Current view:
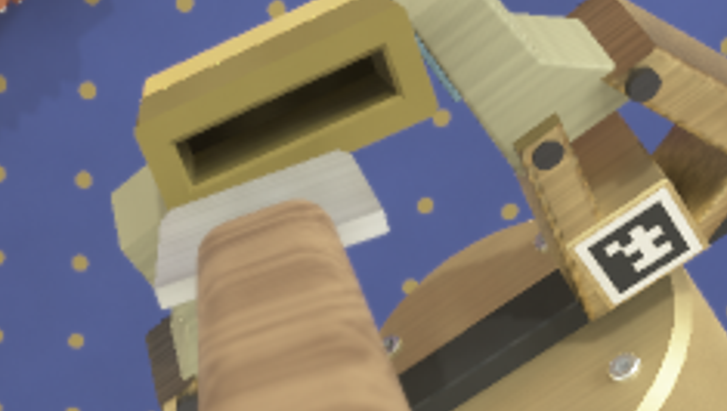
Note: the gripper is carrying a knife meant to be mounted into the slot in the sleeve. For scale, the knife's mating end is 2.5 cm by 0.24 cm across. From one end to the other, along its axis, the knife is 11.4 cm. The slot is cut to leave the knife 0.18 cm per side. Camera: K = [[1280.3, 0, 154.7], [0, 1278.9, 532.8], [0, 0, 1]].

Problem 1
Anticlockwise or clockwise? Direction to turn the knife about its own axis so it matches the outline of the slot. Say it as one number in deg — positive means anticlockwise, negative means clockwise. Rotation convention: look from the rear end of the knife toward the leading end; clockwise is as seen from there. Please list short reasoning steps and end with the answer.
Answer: Across its leading end, its midline runs from (172, 214) to (339, 154)
Matched to the slot, that would run from (174, 220) to (337, 147)
So it's rolled about 4° clockwise
Final answer: 4

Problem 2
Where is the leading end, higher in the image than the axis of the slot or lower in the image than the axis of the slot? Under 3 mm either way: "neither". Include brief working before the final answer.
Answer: Leading end at (254, 184), slot at (285, 120)
Gap along the axis ≈ 1.8 mm
Pushed straight in, it lands at (254, 181)
Its miss has a component of 61.3 px toward the bottom of the picture
Scale that way ≈ 7.86 px/mm
Offset = 61.3 / 7.86 = 7.8 mm
Final answer: lower

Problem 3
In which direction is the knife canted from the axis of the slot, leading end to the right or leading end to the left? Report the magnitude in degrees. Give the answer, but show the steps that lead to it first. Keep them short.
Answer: Leading end at (254, 184)
50 mm back along its center line: (277, 296)
If it were straight, that would be at (277, 296)
The difference has a component of 0.0 px to the left
At about 10.44 px/mm, that's 0.0 / 10.44 = 0.0 mm
Its rear end leans asin(0.0 / 50) = 0° that way
Final answer: 0 degrees
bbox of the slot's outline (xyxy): [174, 49, 398, 187]
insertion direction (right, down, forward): [0.03, -0.46, 0.89]
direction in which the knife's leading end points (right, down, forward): [0.03, -0.46, 0.89]
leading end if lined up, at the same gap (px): (286, 122)
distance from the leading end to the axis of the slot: 8.7 mm
